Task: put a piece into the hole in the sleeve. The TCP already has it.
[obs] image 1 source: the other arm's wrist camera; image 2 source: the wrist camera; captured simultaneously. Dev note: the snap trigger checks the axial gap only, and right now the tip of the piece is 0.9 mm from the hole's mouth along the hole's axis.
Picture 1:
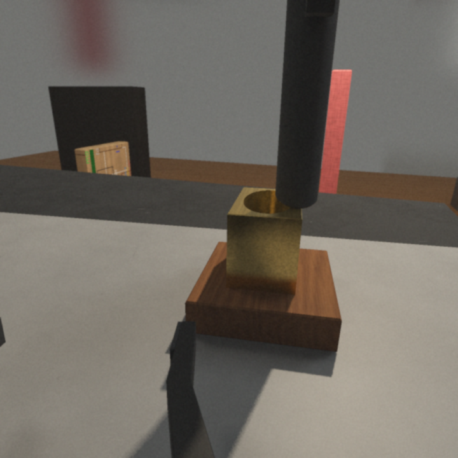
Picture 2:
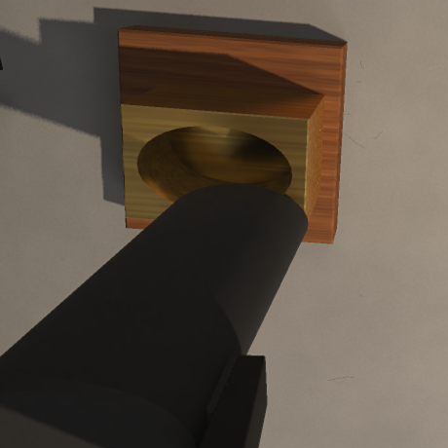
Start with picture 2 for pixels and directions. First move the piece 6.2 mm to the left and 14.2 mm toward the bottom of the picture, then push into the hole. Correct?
No. That move goes the wrong way. Tilt the piece's tail end 2.2° to the right, pivoting on its tip. Twist it 3.3° clockwise, as seen from its tail end. Shift the piece 6.2 mm to the left and 14.2 mm toward the top of the picture. Then guide it straight in.
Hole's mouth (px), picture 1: (268, 200)
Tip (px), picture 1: (295, 196)
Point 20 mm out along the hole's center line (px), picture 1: (270, 161)
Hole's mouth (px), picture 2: (214, 170)
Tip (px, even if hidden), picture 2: (239, 219)
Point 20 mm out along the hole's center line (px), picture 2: (193, 192)
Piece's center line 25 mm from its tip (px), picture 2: (211, 254)
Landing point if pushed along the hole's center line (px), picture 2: (240, 218)
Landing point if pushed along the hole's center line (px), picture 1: (295, 198)
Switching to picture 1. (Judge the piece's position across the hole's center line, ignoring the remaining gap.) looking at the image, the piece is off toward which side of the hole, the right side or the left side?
the right side
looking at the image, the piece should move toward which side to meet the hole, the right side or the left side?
the left side
